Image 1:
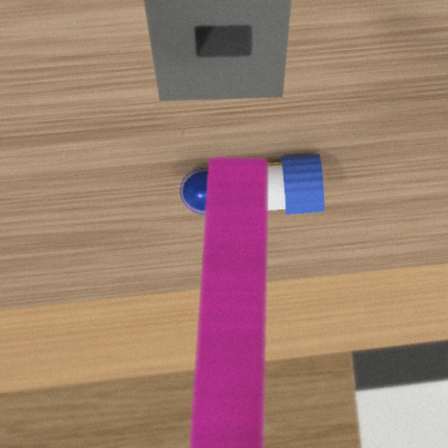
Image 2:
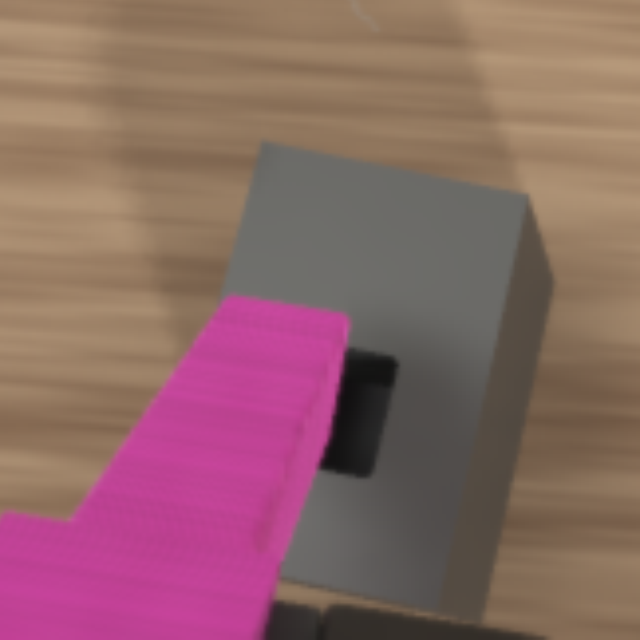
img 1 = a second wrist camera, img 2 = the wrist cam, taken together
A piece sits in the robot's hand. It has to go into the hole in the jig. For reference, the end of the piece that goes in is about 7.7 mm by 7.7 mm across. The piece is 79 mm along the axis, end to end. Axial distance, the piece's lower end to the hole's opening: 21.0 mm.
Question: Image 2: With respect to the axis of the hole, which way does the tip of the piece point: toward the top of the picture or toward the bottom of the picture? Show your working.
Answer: Tip at (275, 369)
30 mm back along its center line: (207, 501)
If it were straight, that would be at (189, 300)
The difference has a component of 198.0 px toward the bottom of the picture
At about 21.8 px/mm, that's 198.0 / 21.8 = 9.1 mm
Its back end leans asin(9.1 / 30) = 18° that way, so its tip points toward the top of the picture
Answer: up
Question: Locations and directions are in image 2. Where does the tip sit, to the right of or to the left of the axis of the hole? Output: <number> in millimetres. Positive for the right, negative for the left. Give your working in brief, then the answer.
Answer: Tip at (275, 369), hole at (328, 406)
Gap along the axis ≈ 21.0 mm
Pushed straight in, it lands at (320, 405)
Its miss has a component of 8.9 px to the left
Scale that way ≈ 14.94 px/mm
Offset = 8.9 / 14.94 = 0.6 mm
Answer: -0.6
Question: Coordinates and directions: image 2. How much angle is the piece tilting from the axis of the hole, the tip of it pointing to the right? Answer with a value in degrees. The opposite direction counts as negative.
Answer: -3
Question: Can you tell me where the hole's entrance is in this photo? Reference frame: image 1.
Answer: (223, 41)
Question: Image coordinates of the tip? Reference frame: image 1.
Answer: (239, 177)
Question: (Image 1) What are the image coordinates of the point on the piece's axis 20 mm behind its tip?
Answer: (234, 299)
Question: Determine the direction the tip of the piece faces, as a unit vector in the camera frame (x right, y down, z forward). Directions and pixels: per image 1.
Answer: [-0.06, -0.83, 0.55]
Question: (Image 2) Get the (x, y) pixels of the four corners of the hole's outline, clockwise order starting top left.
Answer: (287, 334), (400, 357), (371, 480), (255, 456)
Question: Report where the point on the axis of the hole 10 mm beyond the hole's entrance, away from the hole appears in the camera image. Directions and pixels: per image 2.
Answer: (309, 390)
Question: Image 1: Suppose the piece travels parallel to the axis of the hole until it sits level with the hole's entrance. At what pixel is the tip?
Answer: (228, 41)
